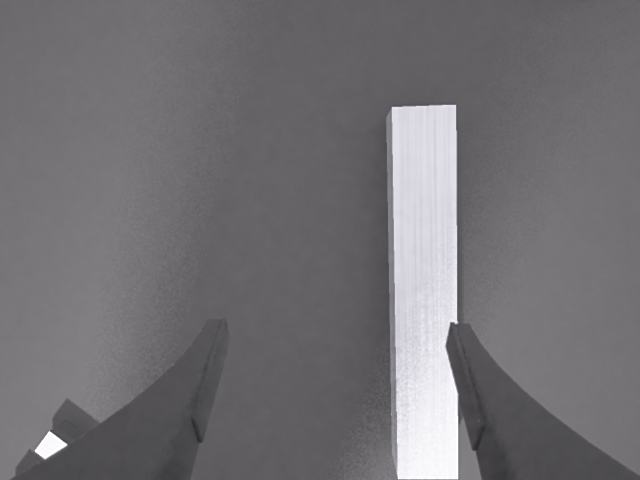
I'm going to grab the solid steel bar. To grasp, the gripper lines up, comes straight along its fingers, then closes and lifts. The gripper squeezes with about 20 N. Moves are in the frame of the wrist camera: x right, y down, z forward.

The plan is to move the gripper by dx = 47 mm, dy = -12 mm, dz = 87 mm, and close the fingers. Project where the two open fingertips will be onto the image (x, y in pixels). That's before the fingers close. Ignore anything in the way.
(374, 263) and (497, 264)

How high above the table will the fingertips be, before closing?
9 mm

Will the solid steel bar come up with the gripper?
Yes.
